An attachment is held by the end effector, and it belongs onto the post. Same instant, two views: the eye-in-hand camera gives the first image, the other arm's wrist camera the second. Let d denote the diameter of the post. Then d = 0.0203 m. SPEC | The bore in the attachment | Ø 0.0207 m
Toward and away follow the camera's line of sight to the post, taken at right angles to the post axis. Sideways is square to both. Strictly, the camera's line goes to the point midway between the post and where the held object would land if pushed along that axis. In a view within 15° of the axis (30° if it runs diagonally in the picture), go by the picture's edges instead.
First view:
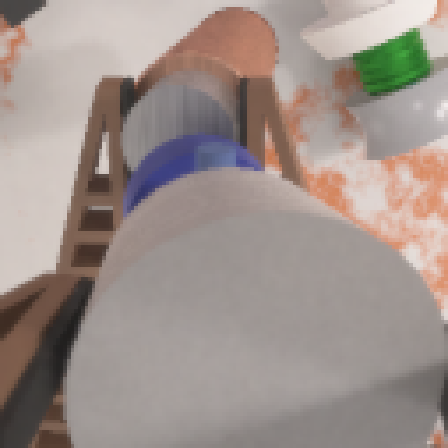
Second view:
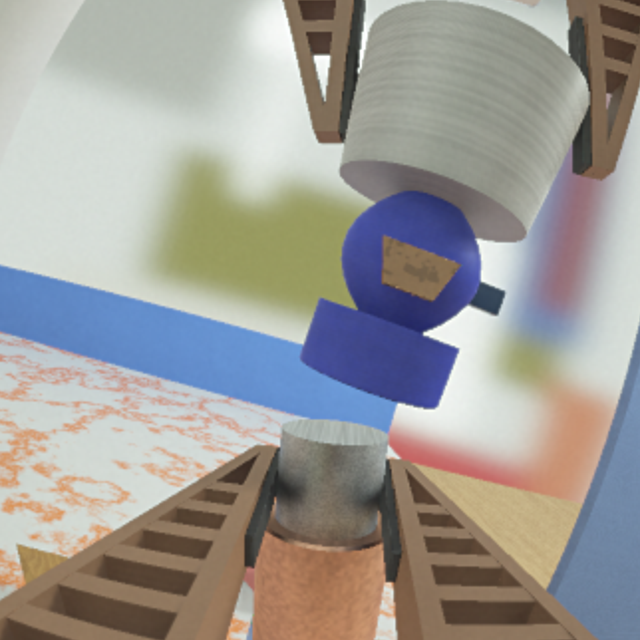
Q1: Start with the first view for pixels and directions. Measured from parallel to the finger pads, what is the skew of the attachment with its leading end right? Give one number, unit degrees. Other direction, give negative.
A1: -14

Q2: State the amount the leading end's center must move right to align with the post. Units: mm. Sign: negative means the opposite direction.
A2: -7.8

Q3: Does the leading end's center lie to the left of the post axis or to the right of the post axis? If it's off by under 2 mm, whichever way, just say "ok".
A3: right

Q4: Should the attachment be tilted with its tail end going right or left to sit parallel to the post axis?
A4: left

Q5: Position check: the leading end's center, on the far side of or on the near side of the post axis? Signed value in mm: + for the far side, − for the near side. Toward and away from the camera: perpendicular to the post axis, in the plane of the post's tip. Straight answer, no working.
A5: 5.2
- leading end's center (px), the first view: (198, 206)
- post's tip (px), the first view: (178, 142)
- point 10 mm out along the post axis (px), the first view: (169, 156)
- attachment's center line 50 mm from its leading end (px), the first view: (249, 355)
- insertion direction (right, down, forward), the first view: [0.02, -0.33, 0.94]
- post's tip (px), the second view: (335, 431)
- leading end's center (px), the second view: (368, 381)
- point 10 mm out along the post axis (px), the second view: (341, 378)
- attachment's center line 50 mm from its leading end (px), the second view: (462, 115)
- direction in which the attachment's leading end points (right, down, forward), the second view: [-0.33, 0.92, 0.19]
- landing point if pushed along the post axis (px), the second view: (361, 444)
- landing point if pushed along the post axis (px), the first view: (205, 187)

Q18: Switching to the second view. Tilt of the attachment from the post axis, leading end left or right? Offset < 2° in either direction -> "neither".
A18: left

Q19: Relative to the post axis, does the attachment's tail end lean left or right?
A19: right
